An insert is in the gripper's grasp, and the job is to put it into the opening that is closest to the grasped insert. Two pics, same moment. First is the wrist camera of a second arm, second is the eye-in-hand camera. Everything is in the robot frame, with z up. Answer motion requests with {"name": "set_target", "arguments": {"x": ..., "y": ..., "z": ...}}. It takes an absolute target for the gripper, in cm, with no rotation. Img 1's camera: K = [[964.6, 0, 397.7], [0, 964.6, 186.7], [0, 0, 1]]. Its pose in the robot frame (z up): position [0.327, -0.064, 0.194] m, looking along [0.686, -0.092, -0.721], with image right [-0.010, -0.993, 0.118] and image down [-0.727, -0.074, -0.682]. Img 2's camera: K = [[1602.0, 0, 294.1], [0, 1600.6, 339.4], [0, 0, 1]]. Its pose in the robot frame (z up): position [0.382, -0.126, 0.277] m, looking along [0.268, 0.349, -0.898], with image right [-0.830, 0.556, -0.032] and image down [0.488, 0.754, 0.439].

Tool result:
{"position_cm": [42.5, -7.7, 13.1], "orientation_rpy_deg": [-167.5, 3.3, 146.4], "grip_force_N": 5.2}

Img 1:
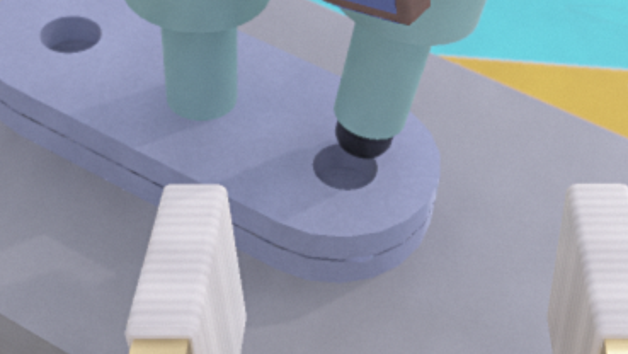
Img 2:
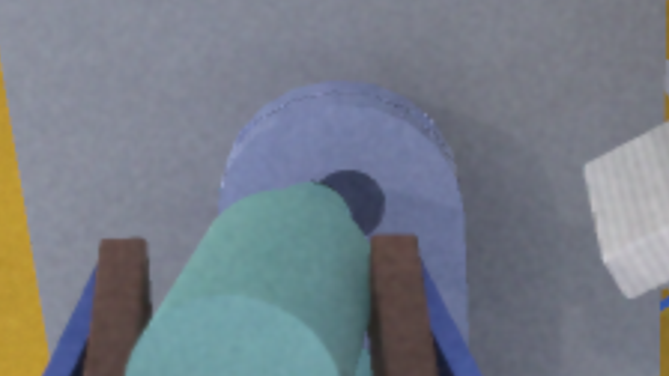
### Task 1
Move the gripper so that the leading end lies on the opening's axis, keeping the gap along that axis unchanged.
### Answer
{"name": "set_target", "arguments": {"x": 42.2, "y": -7.5, "z": 13.1}}

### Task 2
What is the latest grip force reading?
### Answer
5.2 N
